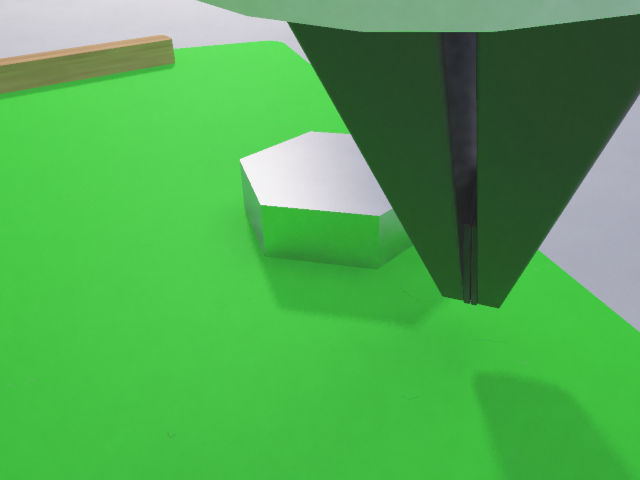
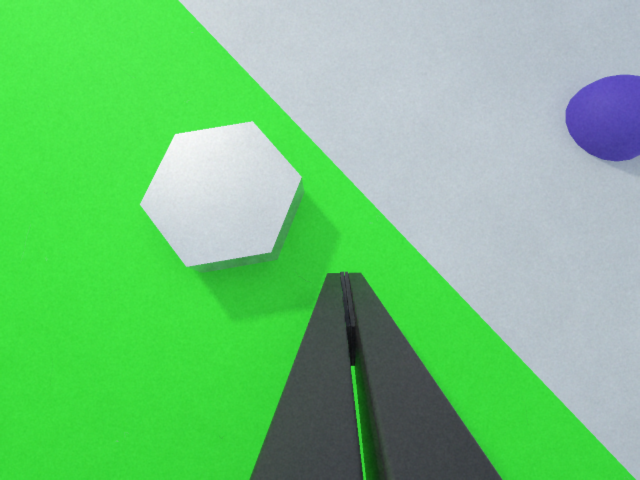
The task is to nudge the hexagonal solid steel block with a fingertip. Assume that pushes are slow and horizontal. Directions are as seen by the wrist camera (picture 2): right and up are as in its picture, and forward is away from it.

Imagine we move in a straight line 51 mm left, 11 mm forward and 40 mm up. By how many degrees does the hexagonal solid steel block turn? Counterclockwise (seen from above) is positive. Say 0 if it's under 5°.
0
